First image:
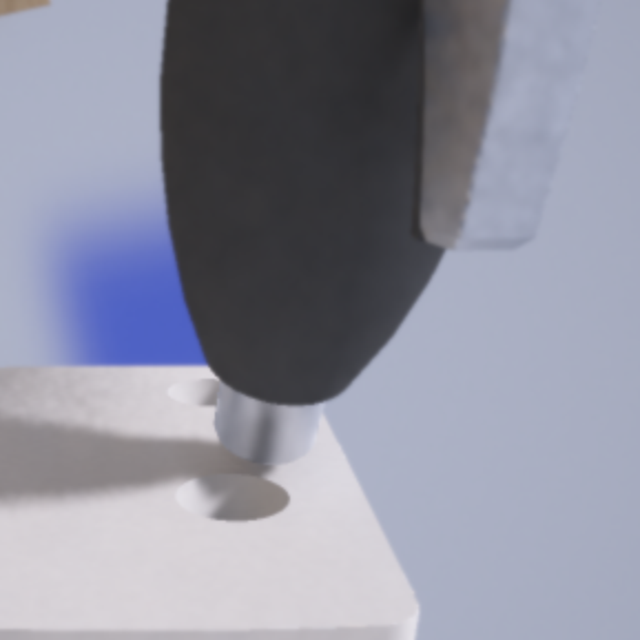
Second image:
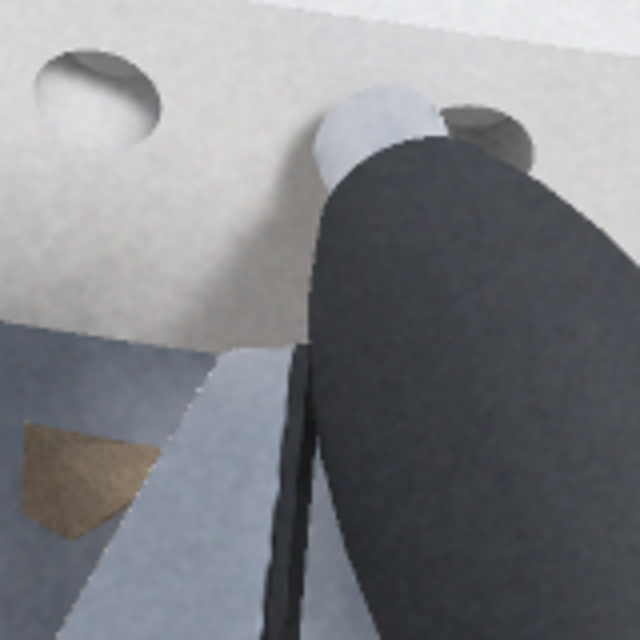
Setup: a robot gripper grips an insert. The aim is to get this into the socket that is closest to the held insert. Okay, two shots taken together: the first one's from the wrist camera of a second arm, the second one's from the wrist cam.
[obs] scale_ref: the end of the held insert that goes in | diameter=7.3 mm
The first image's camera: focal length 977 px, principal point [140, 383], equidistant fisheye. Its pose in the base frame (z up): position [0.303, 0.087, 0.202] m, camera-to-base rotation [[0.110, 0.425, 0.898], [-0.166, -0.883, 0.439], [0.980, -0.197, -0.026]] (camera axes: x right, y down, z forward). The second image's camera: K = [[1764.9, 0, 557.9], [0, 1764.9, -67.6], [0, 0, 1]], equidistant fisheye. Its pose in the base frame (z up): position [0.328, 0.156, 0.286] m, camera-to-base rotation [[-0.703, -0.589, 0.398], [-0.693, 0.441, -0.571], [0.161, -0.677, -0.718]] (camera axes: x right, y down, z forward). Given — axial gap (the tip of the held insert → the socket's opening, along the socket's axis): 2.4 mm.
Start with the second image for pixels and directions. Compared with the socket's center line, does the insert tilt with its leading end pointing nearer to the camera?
no
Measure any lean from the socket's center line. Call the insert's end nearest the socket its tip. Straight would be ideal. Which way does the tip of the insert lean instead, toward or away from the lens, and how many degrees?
Away from the lens, 2°
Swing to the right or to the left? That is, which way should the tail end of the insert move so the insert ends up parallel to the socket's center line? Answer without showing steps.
left
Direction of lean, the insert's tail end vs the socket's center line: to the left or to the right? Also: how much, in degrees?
right, 20 deg
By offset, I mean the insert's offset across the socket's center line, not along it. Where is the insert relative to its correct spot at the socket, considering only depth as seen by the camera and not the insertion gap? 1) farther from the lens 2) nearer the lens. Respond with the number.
2
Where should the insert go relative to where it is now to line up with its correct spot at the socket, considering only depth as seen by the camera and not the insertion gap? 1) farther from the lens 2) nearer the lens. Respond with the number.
1
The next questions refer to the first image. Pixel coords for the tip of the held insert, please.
[264, 431]
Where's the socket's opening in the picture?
[233, 496]
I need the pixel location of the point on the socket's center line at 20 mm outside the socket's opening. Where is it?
[242, 188]
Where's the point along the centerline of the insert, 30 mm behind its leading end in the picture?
[342, 11]
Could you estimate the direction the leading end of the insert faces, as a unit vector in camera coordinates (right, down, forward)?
[-0.08, 0.78, 0.62]
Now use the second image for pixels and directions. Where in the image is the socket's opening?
[469, 154]
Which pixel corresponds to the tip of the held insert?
[375, 135]
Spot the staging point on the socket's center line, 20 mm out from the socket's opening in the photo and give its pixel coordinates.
[463, 428]
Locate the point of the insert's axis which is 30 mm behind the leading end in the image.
[584, 557]
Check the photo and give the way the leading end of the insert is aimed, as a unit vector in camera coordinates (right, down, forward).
[-0.37, -0.53, 0.76]
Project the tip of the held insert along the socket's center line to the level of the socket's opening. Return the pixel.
[377, 106]
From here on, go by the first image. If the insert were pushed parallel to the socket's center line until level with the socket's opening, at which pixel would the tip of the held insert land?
[262, 463]
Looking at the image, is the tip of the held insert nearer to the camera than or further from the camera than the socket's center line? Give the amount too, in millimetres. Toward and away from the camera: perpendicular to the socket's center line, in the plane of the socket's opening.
further, 6 mm
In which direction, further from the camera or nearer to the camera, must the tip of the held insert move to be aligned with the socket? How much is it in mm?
nearer, 6 mm
